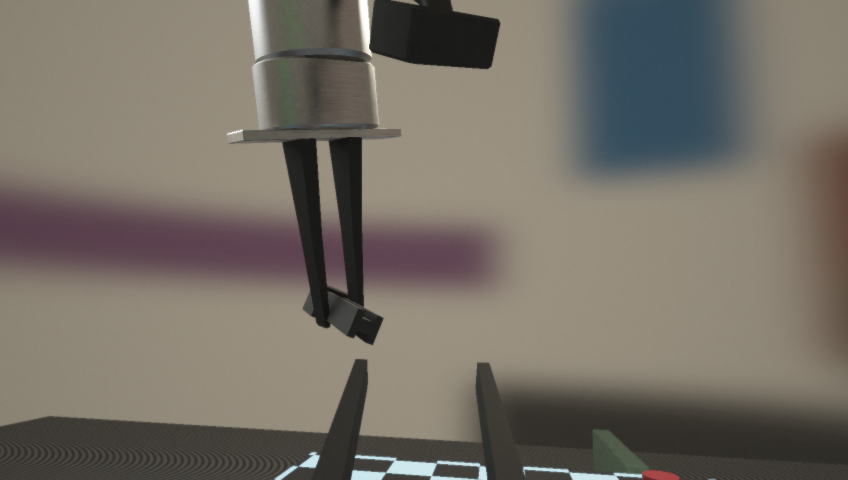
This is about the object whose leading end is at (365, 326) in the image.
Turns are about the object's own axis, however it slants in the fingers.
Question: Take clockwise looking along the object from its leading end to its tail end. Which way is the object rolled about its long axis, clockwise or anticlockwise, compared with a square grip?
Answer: clockwise
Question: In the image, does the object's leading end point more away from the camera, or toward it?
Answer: toward
